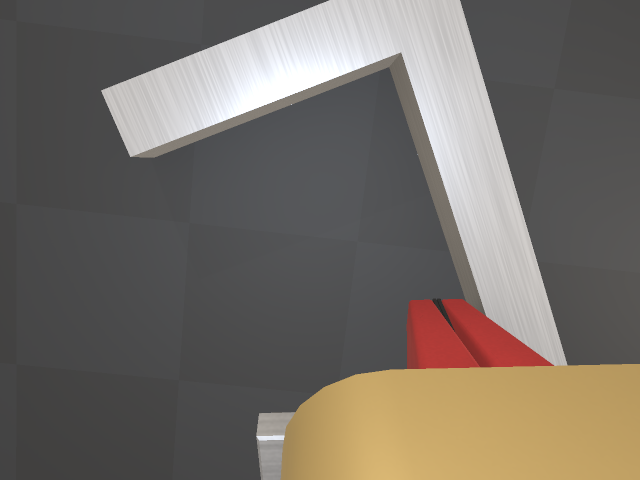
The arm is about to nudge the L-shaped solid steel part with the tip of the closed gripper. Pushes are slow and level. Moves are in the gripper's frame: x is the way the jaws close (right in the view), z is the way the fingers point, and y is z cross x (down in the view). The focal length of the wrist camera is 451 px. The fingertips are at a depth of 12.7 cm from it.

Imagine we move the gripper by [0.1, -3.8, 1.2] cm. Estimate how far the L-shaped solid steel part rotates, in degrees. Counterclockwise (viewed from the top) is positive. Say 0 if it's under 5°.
12

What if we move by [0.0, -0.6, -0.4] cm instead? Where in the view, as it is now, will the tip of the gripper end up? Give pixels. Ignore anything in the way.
[440, 301]

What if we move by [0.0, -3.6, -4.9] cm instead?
[542, 318]

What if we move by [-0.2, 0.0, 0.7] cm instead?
[422, 296]
